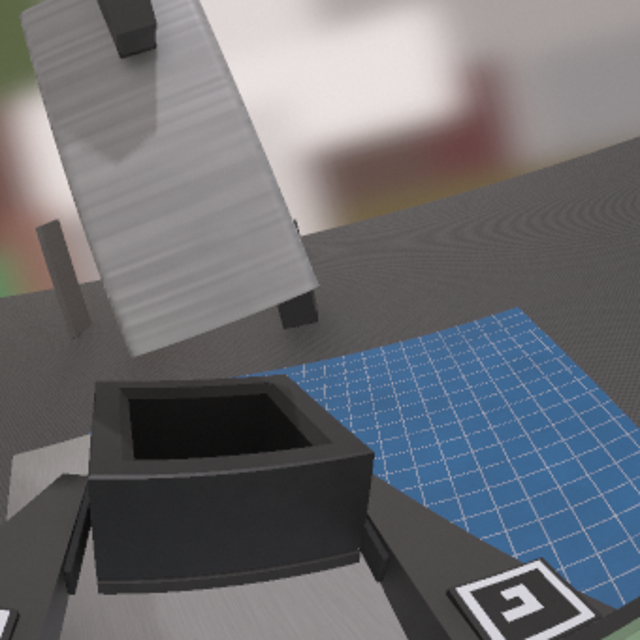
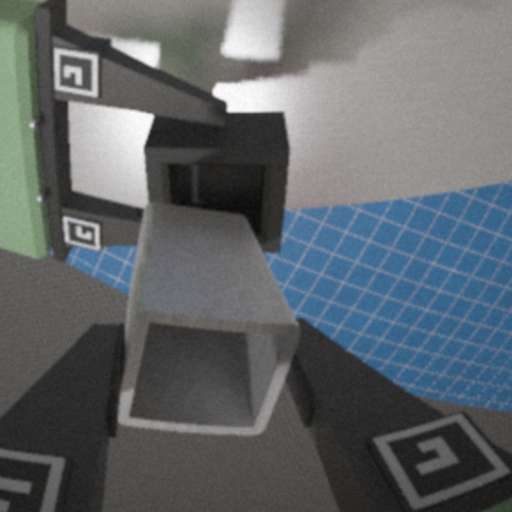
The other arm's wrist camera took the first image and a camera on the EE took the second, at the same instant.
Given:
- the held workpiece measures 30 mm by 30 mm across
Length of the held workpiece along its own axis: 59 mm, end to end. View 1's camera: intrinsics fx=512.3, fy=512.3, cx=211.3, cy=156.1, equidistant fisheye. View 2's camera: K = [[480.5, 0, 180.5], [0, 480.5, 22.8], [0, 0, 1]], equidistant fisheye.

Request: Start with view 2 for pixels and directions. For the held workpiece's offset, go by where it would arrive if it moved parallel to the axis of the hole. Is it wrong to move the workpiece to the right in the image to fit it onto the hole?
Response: No
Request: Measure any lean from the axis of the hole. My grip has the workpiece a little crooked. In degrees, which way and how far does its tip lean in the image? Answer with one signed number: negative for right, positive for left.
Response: 7°
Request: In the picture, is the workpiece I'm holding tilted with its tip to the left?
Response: Yes
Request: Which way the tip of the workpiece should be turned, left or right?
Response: It should be turned to the right.
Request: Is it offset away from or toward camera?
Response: Away
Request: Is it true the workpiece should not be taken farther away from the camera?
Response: Yes
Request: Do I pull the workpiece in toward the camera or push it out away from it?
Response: Pull it in toward the camera, 1.4 mm.
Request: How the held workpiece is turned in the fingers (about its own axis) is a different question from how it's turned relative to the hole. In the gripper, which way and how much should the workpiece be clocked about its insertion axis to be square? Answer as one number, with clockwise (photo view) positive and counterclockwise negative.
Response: -10°
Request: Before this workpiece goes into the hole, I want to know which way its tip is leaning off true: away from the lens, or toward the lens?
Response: Away from the lens
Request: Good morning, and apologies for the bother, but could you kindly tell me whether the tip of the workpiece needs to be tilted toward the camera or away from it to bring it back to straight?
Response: Toward
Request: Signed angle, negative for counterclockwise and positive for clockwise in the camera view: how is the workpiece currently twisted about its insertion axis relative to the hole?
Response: 12°
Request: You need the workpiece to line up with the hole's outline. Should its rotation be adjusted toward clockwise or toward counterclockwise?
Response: It should be adjusted toward counterclockwise.
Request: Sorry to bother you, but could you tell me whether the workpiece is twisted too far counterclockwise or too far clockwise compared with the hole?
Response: Clockwise
